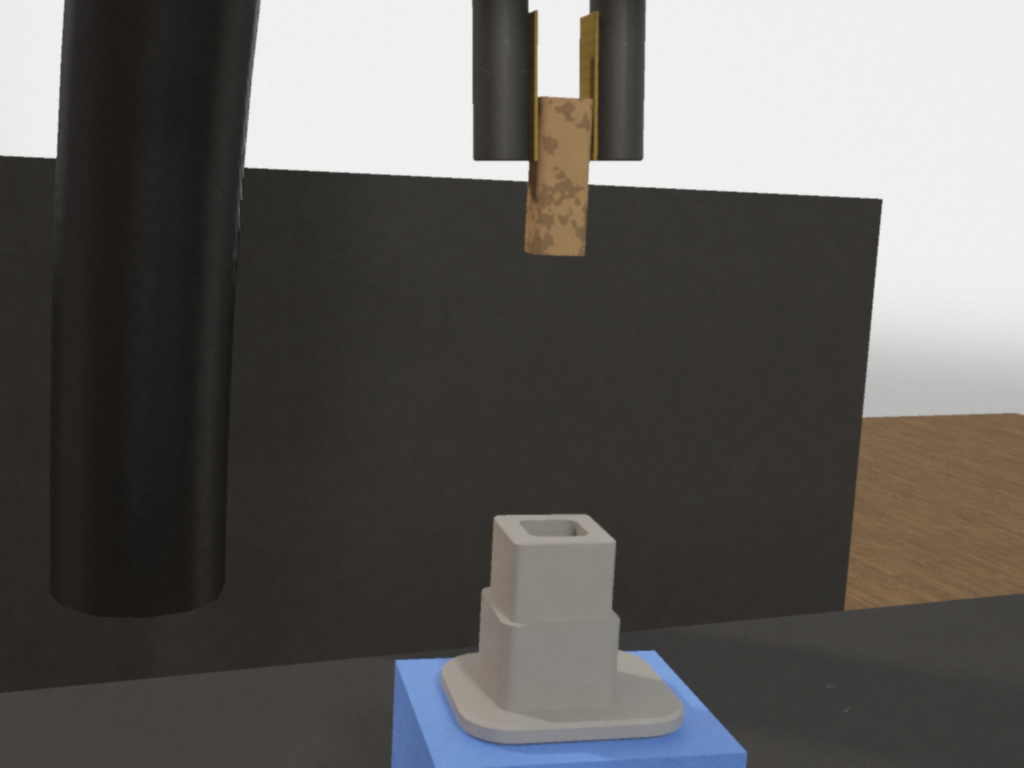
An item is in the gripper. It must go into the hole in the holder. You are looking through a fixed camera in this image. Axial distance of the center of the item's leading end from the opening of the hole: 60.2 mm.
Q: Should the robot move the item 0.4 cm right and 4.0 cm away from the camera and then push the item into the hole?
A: Not yet. That move goes the wrong way. Shift the item 0.4 cm right and 4.0 cm towards the camera. Then push it straight in.

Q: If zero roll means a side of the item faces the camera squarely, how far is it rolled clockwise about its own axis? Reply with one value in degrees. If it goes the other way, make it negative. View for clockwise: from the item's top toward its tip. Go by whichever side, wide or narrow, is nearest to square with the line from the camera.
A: -14
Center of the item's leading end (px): (554, 253)
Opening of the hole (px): (553, 527)
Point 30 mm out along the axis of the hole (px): (560, 399)
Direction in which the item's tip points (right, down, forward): [-0.05, 0.99, 0.16]
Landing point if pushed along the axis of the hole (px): (541, 485)
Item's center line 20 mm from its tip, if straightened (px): (558, 173)
